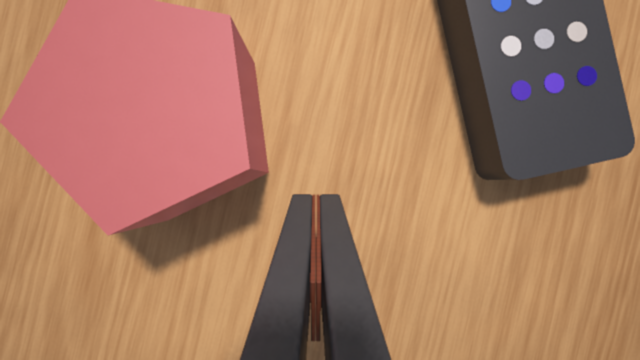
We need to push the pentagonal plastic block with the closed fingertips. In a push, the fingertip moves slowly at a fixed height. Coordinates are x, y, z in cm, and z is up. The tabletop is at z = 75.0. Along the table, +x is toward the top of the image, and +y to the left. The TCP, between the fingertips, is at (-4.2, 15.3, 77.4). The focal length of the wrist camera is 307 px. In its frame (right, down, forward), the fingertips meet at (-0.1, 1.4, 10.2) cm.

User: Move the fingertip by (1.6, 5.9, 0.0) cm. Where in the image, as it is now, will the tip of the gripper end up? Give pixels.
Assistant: (138, 172)

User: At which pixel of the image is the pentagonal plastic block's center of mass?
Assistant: (164, 118)

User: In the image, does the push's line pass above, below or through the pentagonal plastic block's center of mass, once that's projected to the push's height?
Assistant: Below it

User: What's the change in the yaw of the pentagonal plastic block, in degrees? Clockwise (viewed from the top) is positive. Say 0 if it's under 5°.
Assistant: 25

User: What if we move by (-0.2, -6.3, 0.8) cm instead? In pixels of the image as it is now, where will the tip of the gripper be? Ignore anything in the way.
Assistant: (520, 231)

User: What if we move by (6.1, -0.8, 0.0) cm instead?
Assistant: (338, 37)

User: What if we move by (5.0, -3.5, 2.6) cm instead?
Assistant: (453, 33)

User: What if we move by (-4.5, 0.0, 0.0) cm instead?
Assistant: (315, 357)
